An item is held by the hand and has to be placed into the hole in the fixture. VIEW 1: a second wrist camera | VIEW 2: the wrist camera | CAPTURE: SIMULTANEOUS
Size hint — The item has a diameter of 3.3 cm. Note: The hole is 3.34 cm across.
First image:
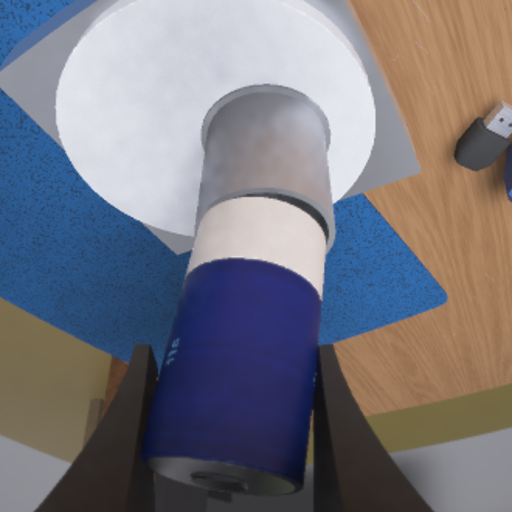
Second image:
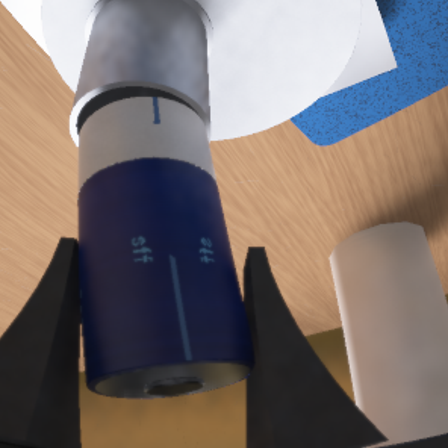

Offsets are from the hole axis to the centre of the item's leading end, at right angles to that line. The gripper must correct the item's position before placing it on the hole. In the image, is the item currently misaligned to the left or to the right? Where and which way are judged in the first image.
To the left
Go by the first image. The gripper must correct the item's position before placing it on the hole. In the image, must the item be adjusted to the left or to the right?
To the right
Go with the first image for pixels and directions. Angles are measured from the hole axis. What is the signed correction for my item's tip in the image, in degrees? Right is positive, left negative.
-7°
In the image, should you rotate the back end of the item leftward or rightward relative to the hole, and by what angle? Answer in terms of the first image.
Rightward, 7°
